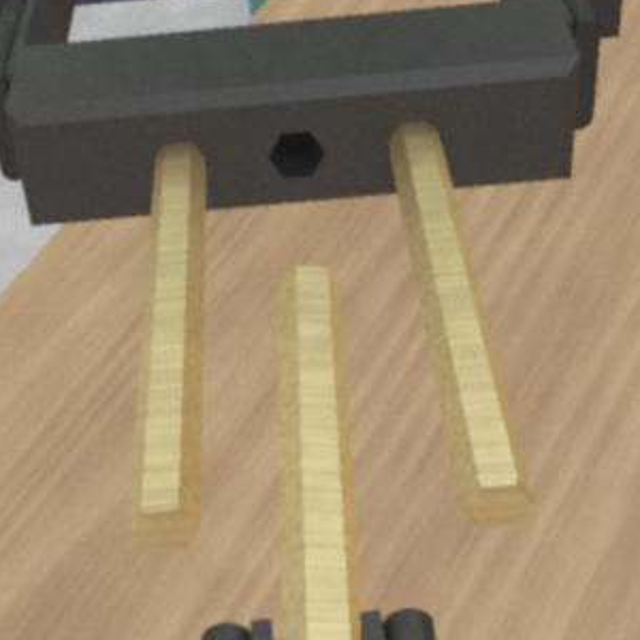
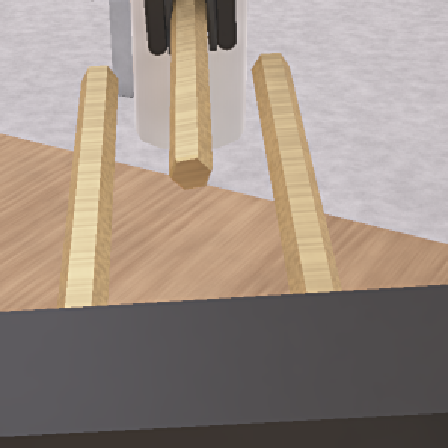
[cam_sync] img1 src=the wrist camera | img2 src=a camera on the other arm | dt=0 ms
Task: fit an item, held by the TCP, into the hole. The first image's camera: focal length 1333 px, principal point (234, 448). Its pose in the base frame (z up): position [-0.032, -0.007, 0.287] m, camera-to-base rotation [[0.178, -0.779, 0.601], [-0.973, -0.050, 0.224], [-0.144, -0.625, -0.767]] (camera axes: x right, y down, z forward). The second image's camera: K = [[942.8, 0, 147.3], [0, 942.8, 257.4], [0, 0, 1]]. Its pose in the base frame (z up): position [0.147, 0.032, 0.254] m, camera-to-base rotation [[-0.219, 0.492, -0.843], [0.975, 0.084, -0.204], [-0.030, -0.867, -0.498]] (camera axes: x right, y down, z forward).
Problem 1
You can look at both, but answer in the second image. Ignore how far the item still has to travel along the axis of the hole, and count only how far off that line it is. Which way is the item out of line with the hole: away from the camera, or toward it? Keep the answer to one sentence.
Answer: It is out of line toward the camera.
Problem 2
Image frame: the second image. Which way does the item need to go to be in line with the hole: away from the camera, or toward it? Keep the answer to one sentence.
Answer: It needs to go away from the camera.
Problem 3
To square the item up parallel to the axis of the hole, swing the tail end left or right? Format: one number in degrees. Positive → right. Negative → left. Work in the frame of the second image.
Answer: -2
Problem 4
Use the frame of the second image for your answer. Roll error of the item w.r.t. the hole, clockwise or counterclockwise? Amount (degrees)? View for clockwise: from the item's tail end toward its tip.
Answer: 9° clockwise
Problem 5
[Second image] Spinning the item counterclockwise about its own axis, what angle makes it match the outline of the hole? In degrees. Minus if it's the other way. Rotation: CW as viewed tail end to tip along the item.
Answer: 9
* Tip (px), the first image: (309, 287)
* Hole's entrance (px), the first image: (296, 155)
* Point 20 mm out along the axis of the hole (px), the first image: (306, 263)
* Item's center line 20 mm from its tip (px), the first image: (315, 438)
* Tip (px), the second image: (190, 173)
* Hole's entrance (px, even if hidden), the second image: (201, 345)
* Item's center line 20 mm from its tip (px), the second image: (189, 87)
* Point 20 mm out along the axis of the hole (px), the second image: (193, 218)
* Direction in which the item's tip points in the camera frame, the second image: [-0.03, 0.64, -0.77]
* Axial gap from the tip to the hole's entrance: 26.4 mm
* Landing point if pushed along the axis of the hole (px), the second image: (200, 333)
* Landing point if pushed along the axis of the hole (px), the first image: (295, 140)
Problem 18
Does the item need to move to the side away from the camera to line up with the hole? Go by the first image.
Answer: Yes
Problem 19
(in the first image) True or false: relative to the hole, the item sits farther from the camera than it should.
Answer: False
